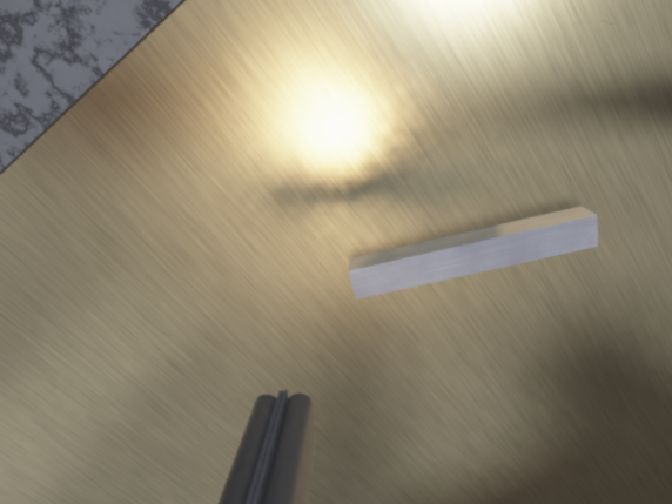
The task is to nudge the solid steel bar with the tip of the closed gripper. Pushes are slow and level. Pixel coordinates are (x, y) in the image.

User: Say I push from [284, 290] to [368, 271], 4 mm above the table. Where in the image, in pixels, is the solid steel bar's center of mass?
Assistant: [468, 252]

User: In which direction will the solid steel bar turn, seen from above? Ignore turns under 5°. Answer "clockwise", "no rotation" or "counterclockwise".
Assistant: no rotation
